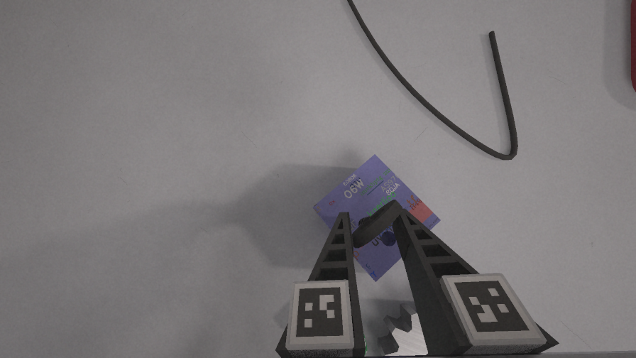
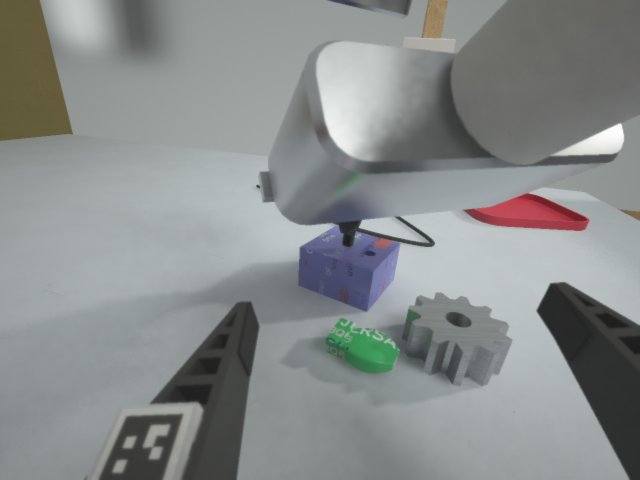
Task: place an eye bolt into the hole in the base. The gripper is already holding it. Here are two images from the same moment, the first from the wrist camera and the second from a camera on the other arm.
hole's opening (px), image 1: [388, 238]
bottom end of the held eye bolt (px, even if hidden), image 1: [365, 224]
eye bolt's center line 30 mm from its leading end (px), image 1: [379, 223]
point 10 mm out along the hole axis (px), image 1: [393, 238]
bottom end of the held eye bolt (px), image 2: [347, 244]
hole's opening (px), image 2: [369, 253]
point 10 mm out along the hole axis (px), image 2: [371, 239]
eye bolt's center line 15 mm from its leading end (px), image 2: [351, 224]
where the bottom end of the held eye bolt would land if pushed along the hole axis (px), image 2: [346, 250]
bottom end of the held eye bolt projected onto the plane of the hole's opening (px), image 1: [364, 225]

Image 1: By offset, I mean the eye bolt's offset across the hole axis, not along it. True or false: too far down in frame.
False

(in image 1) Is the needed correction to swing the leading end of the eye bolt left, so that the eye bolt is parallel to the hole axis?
no

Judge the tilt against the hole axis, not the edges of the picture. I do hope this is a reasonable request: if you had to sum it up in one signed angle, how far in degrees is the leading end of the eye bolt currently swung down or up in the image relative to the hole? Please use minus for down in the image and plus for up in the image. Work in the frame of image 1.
+2°

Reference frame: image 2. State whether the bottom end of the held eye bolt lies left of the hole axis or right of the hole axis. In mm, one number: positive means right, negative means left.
-15
